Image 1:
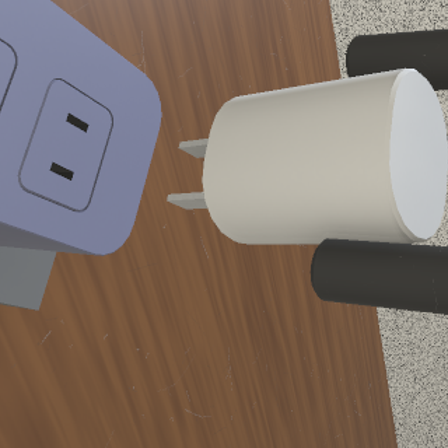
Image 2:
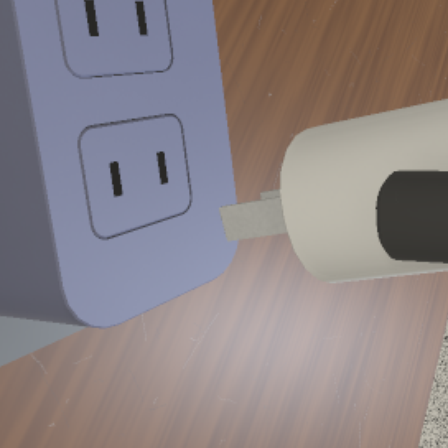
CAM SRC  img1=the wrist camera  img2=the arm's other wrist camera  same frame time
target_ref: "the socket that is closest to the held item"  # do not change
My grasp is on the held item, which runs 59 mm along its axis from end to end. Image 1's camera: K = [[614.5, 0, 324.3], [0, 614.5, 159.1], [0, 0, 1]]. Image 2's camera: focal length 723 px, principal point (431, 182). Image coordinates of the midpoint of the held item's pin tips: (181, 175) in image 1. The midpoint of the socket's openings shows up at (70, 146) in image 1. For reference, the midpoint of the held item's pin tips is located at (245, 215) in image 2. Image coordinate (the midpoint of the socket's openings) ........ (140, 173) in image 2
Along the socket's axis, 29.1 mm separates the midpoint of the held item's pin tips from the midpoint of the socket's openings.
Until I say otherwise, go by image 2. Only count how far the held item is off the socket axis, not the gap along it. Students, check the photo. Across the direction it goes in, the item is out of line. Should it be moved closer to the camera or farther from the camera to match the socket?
Farther
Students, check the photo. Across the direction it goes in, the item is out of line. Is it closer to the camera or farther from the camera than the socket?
Closer
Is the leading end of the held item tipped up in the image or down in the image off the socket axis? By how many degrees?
down, 9°
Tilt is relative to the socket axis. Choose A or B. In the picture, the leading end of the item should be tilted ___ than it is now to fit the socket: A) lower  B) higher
B
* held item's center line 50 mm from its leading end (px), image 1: (376, 158)
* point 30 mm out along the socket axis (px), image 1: (171, 147)
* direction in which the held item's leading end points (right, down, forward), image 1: [-0.85, 0.08, 0.52]
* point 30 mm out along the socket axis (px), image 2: (258, 174)
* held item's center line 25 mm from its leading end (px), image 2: (360, 197)
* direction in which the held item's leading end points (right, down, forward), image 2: [-0.91, 0.15, 0.39]
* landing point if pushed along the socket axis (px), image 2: (129, 211)
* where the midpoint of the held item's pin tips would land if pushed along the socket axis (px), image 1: (85, 173)
